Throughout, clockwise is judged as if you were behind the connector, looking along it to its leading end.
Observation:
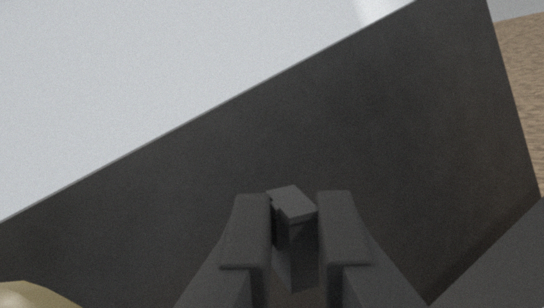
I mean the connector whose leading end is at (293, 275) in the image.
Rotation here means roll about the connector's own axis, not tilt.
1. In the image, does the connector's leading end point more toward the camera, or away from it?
away
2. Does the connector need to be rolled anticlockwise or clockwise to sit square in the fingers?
clockwise
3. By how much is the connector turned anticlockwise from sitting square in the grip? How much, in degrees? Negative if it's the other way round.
24
